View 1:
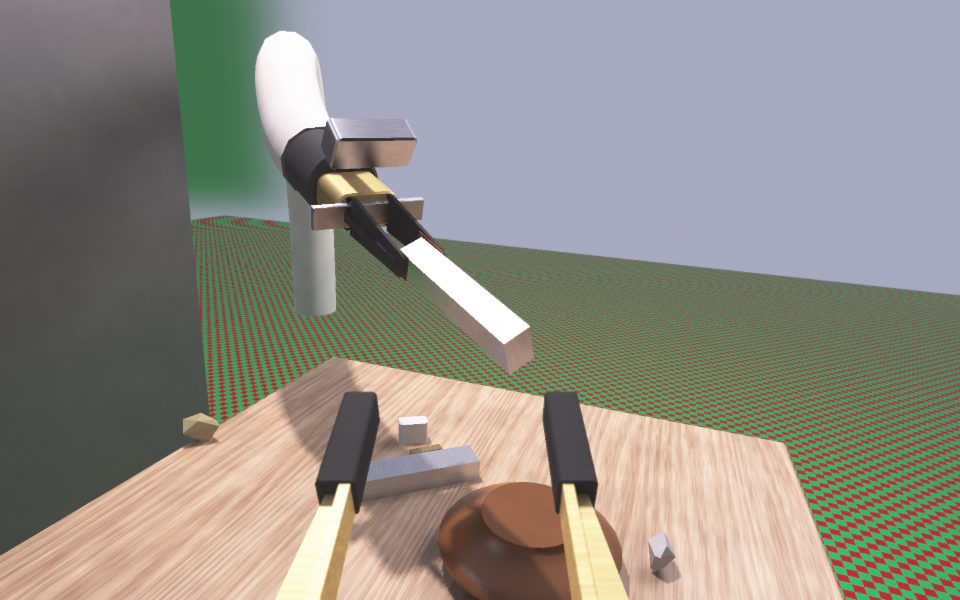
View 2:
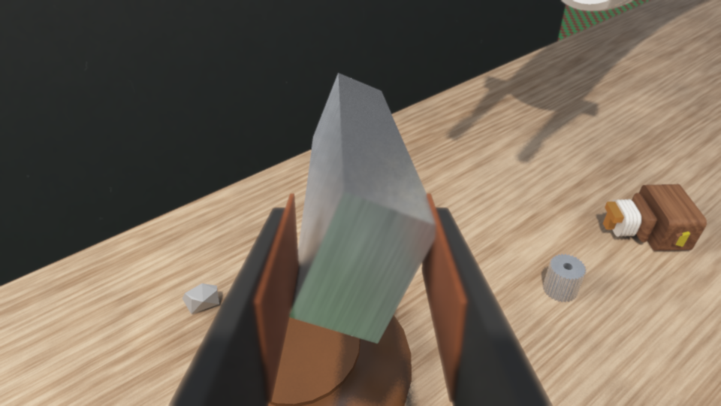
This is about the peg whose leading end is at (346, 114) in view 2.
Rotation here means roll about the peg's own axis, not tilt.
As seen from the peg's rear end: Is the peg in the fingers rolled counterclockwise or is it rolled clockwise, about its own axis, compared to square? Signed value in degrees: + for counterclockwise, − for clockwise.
-23
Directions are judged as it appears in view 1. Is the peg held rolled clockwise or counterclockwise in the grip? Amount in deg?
23° counterclockwise
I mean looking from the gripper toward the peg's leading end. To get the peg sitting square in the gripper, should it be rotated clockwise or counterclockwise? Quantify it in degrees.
23° counterclockwise
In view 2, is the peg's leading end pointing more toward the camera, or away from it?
Away
